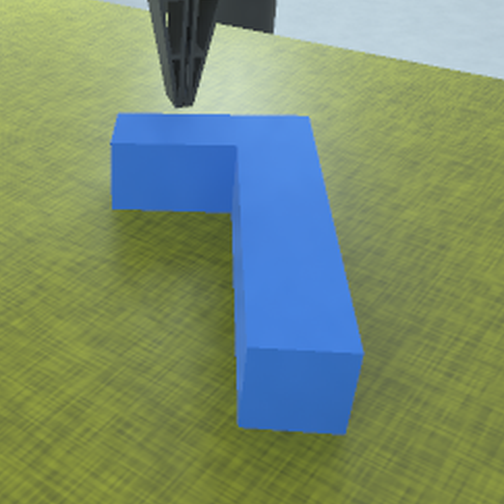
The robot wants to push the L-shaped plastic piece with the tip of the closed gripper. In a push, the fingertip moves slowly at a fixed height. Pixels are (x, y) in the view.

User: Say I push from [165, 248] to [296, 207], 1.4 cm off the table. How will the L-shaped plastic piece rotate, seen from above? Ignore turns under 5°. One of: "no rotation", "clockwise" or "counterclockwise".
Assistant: counterclockwise
